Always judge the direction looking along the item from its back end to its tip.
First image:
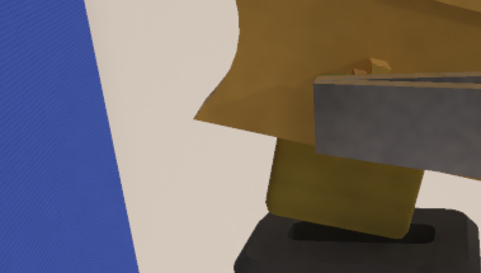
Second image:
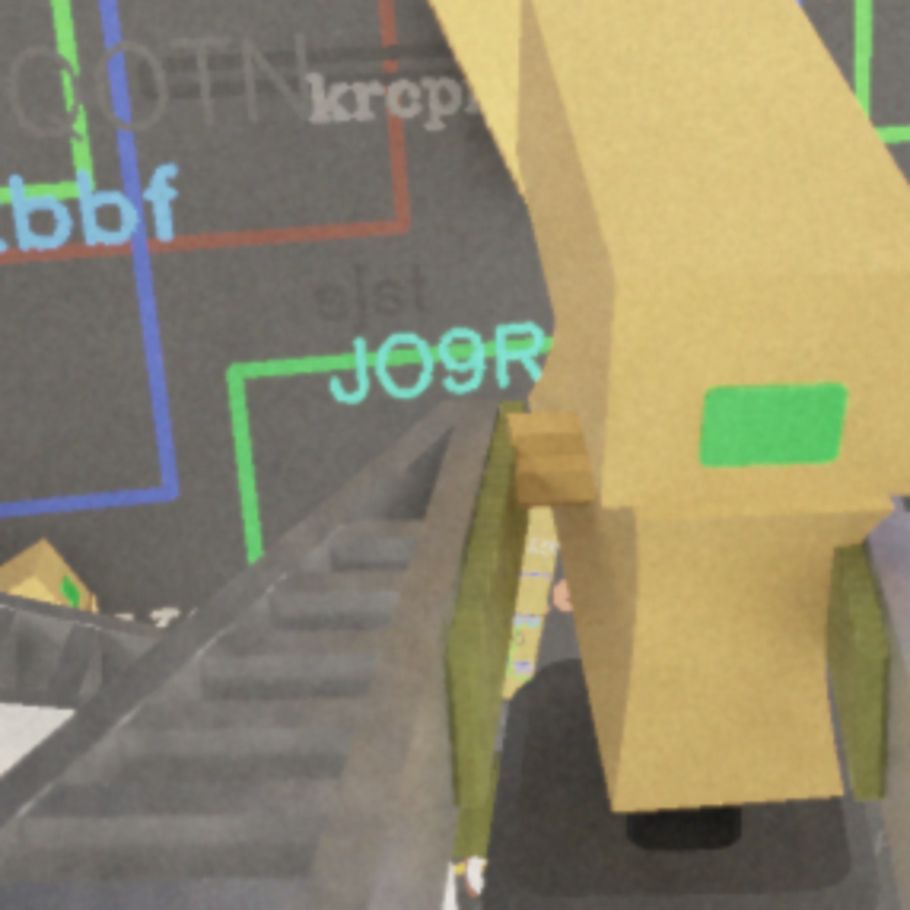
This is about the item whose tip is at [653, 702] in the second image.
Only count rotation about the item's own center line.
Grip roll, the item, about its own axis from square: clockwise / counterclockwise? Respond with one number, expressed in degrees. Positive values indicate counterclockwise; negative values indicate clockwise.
9.3
